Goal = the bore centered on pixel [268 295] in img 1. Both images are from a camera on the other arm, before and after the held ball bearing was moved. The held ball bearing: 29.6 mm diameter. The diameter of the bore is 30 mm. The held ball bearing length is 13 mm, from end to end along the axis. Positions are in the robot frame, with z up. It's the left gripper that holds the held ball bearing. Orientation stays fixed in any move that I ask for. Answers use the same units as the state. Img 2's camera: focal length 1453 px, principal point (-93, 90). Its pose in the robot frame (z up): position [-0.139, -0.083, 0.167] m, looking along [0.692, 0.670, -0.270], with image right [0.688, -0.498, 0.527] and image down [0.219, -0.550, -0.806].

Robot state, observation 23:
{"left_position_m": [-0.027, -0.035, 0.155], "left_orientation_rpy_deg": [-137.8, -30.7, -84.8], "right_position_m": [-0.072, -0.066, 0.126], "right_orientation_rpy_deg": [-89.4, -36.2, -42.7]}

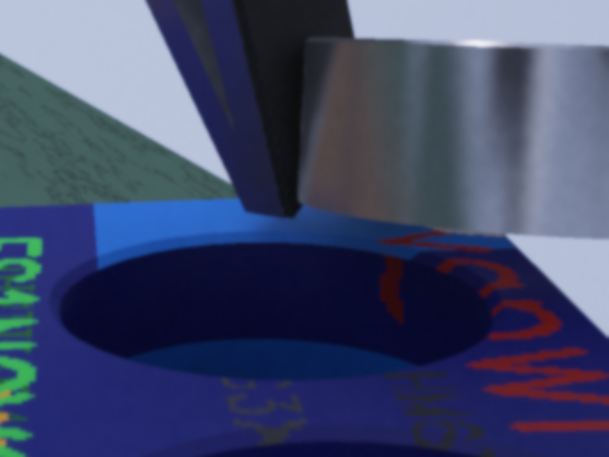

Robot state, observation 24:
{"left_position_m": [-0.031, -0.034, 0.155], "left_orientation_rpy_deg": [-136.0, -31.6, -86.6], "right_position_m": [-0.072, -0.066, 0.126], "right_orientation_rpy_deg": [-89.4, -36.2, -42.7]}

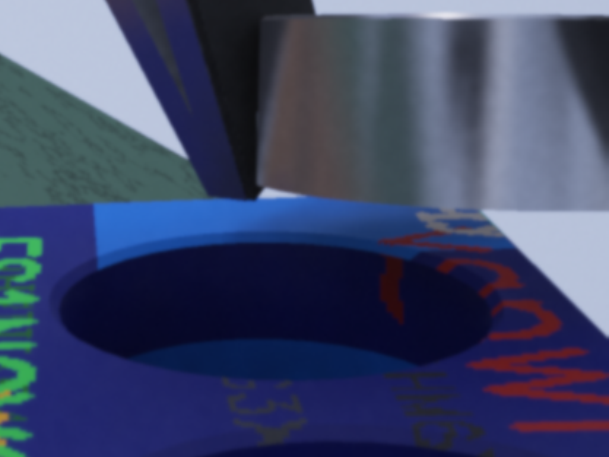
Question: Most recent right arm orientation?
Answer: [-89.4, -36.2, -42.7]
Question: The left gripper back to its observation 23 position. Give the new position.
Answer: [-0.027, -0.035, 0.155]
